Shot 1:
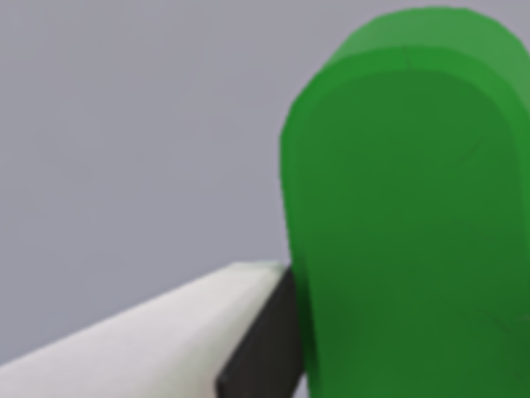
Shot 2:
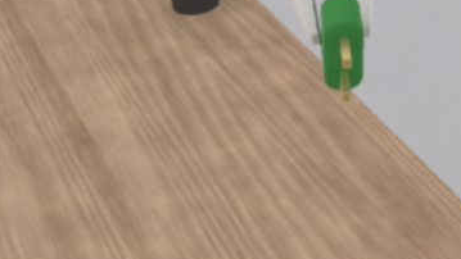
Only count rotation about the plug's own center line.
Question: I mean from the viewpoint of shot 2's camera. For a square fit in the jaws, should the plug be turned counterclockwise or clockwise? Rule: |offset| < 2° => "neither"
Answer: Counterclockwise
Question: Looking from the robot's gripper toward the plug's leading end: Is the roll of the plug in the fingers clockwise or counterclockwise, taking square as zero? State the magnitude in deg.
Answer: 5° counterclockwise
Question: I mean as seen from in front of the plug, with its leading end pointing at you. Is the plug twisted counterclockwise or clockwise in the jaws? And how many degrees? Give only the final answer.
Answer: 5° clockwise
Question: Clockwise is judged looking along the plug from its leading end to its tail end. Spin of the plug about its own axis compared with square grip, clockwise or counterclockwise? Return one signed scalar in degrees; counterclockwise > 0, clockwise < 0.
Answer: -5
